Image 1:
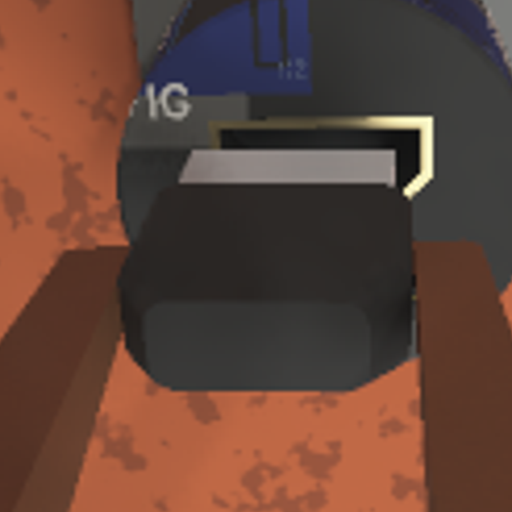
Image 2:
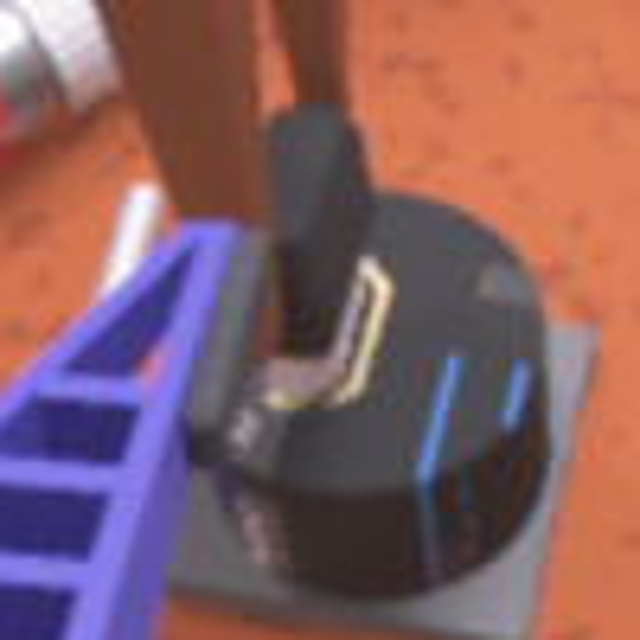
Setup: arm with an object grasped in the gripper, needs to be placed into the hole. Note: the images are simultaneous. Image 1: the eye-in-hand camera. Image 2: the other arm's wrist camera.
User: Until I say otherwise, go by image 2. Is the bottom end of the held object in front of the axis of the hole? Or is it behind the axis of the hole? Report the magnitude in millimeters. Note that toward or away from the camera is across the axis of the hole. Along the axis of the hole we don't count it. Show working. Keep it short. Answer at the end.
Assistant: Image 2: tip at [323, 327], hole at [332, 331]
Image 1: tip at [295, 184], hole at [322, 166]
Let g be the gap along the axis, d the offset away from image 2's camera, and s the offset to the right in image 2
s ≈ -1.1 mm
In image 2 it looks 0.7 mm out along the axis: 0.57 g + 0.82 d = 0.7
In image 1 it looks 2.4 mm out along the axis: 0.39 g - 0.45 d + 0.8 s = 2.4
Solving: g = 5.2 mm, d = -2.8 mm
=> In front, 2.8 mm
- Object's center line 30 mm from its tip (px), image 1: [266, 309]
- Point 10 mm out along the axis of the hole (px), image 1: [319, 200]
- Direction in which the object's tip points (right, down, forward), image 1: [0.06, -0.44, 0.89]
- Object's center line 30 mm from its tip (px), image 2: [295, 203]
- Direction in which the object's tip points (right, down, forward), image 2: [-0.02, 0.55, 0.83]
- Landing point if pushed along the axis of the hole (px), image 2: [327, 348]
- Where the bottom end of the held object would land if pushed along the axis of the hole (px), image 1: [297, 167]
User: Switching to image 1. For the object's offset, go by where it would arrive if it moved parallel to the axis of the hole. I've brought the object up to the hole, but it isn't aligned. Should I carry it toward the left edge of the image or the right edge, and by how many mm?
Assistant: The right edge, 2.9 mm
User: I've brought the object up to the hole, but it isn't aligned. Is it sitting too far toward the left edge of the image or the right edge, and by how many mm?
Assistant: The left edge, 2.9 mm
